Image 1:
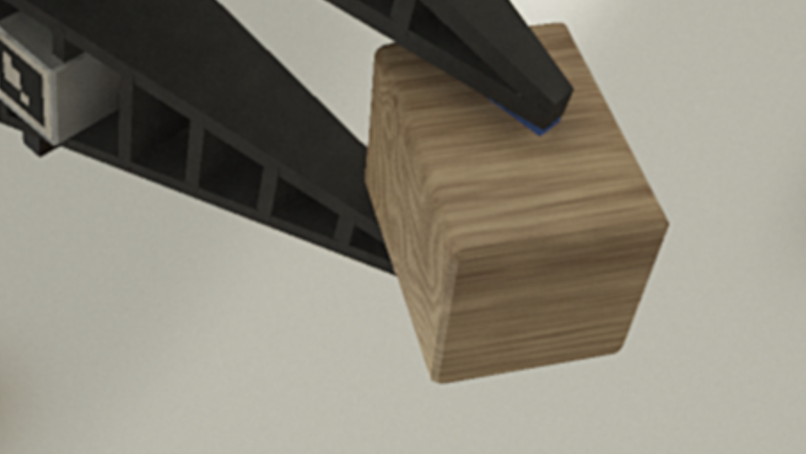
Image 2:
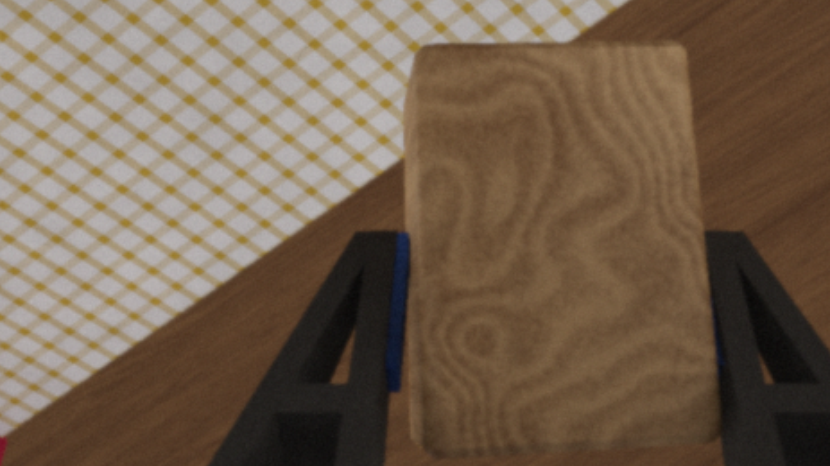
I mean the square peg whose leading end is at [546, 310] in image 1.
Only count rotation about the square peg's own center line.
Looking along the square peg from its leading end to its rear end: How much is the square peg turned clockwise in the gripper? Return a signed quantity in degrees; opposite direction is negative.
-7.5
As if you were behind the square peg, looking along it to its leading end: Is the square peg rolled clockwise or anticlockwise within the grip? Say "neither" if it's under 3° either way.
clockwise
